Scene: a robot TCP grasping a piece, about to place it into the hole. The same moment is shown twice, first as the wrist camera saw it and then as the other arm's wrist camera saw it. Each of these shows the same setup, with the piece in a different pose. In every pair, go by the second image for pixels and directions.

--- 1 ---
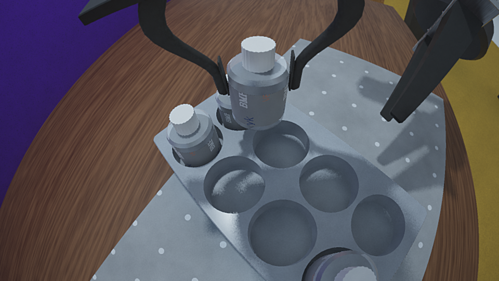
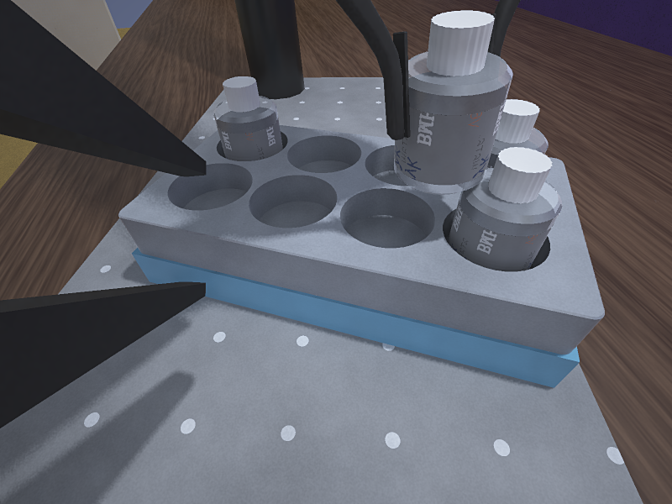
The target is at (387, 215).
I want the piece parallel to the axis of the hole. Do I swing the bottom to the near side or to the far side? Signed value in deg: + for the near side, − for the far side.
3
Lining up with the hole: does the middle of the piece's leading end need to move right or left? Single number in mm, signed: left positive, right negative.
17
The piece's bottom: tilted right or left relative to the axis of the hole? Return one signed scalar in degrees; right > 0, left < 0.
2

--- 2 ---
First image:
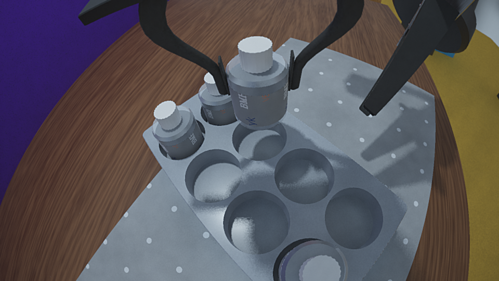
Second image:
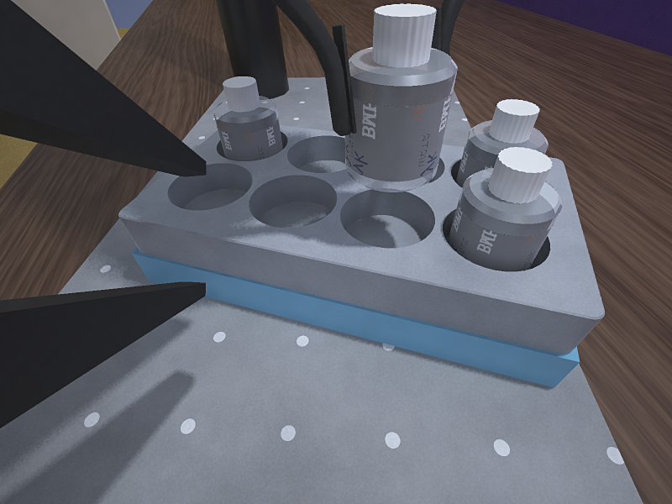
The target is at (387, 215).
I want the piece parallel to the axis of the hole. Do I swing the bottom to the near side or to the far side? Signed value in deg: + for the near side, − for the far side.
0
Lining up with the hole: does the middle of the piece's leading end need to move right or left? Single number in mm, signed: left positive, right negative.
-1
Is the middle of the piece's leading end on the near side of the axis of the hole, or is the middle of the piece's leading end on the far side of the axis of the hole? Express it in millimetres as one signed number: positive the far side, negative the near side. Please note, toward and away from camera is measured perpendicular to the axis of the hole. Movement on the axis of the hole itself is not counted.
-3
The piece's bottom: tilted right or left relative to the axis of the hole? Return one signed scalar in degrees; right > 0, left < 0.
0

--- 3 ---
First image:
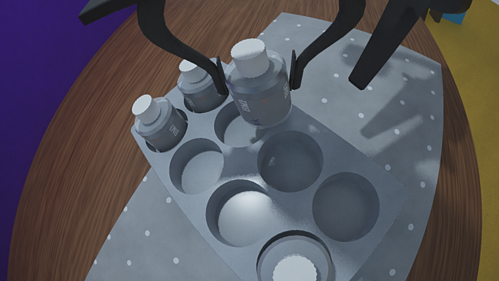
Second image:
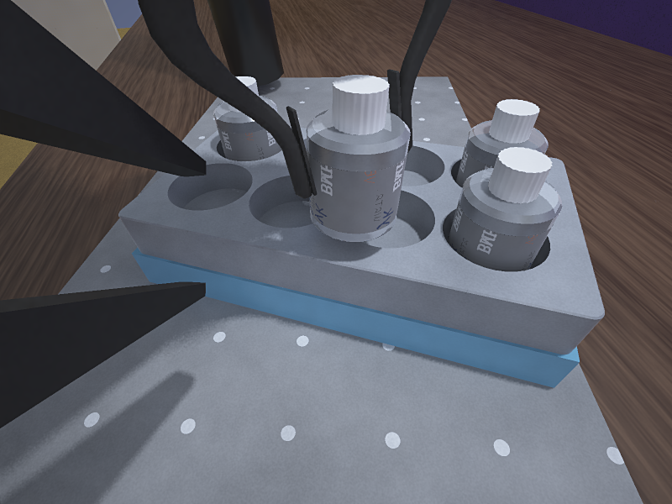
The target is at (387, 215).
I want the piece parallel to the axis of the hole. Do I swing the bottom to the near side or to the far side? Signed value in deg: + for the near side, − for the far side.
-2
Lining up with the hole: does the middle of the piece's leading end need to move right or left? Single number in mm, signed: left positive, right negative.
-14
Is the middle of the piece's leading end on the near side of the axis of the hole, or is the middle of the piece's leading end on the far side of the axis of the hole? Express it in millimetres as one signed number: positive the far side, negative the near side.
-12
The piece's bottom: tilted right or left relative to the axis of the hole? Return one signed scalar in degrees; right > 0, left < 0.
-2

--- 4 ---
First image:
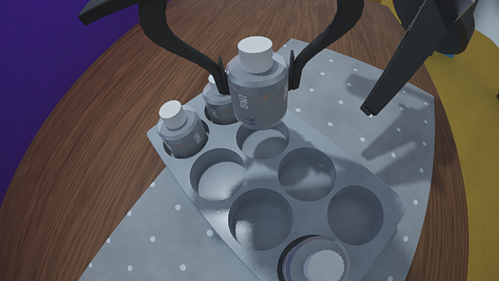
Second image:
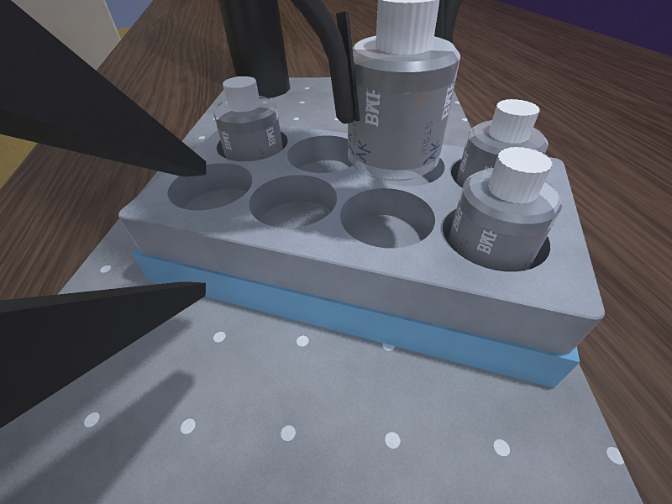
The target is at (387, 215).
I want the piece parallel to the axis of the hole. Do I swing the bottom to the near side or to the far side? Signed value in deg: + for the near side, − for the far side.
0
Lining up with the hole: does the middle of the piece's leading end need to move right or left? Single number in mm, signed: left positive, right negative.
0
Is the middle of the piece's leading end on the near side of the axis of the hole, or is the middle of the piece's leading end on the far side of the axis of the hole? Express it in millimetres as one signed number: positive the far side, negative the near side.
0
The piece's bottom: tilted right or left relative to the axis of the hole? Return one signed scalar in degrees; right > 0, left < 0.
0

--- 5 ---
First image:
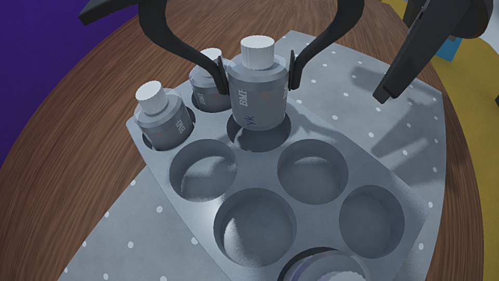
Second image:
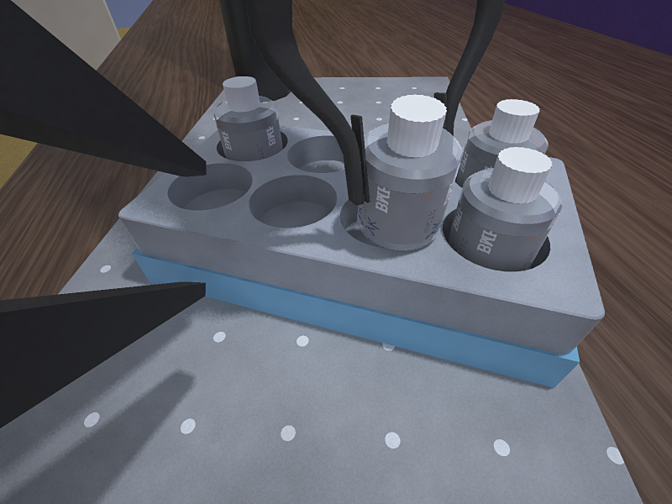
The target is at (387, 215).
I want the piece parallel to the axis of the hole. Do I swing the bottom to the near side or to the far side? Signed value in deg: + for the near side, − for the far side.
5
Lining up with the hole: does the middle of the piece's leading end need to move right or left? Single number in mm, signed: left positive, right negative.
5
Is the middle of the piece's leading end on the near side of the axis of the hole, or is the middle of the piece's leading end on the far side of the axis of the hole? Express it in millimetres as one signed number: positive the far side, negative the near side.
-6
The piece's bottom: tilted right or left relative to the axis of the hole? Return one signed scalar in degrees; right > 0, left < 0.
-2

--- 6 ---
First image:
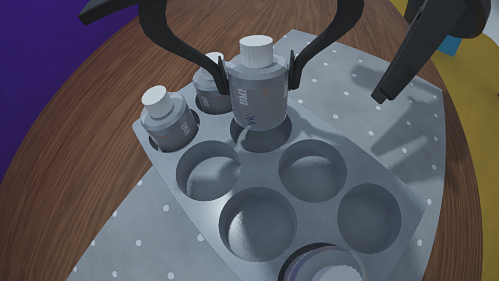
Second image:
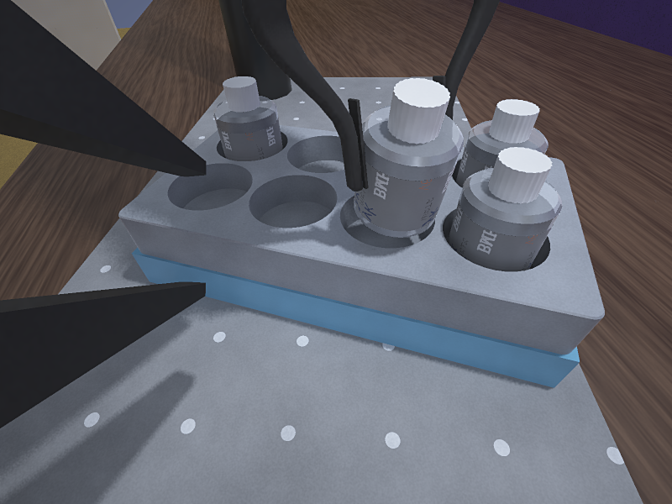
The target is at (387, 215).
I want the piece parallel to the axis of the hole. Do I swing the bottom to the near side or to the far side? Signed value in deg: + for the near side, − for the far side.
8
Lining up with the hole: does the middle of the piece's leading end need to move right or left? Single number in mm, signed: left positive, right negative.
3
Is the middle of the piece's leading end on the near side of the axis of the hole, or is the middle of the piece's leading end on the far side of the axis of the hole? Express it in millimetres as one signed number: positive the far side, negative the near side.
-3
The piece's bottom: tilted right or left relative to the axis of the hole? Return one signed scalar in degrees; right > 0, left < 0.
-5
